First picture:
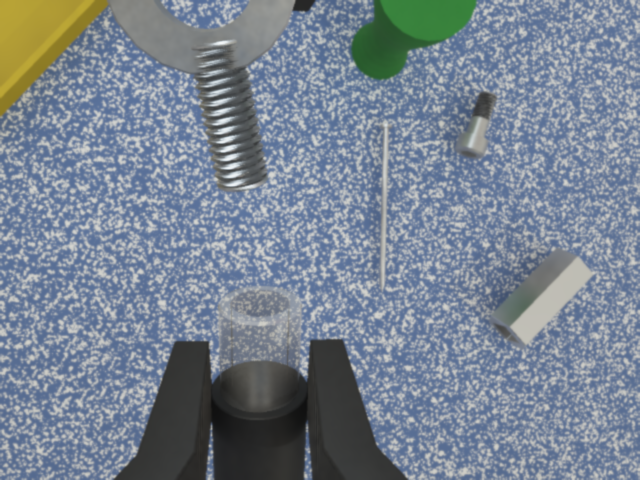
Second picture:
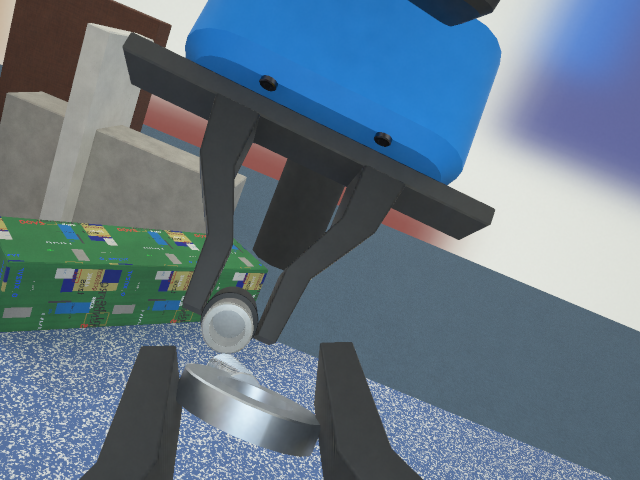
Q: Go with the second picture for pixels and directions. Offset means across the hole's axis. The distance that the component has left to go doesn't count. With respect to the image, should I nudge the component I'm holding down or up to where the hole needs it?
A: up

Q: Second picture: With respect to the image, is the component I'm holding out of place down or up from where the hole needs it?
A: down

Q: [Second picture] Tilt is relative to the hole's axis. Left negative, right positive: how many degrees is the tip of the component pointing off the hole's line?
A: -11°

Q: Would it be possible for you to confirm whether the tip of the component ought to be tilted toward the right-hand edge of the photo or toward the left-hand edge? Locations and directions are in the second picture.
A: It ought to be tilted toward the right-hand edge.

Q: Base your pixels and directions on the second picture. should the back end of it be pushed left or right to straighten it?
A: left
